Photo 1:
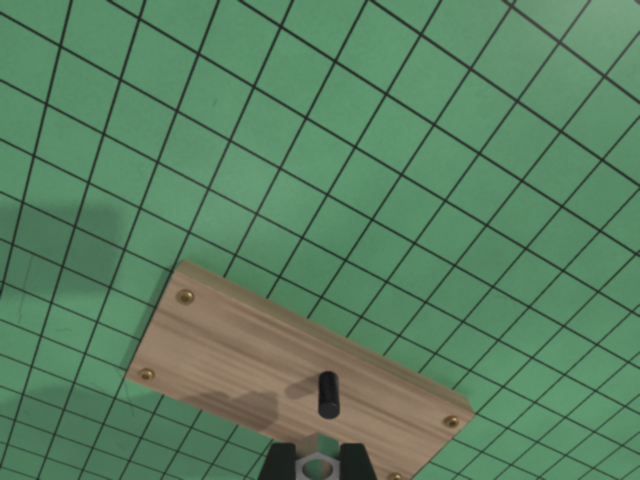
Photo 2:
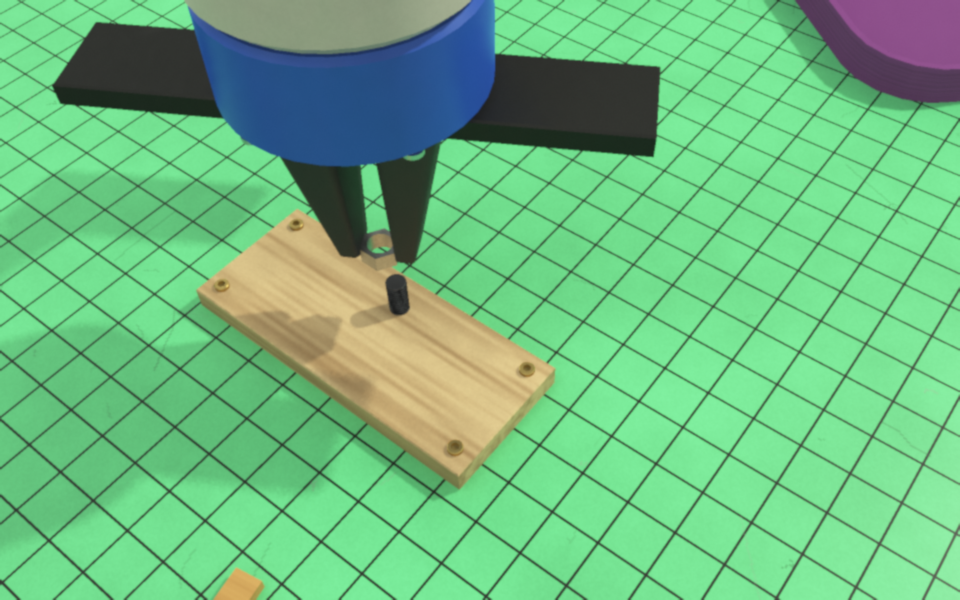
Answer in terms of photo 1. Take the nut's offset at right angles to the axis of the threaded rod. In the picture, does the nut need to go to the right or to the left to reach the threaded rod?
It needs to go to the right.
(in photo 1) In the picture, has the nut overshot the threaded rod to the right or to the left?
It has overshot to the left.
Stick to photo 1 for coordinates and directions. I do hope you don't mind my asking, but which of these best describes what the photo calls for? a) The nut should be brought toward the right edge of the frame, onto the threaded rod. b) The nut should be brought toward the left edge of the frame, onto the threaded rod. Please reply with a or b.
a
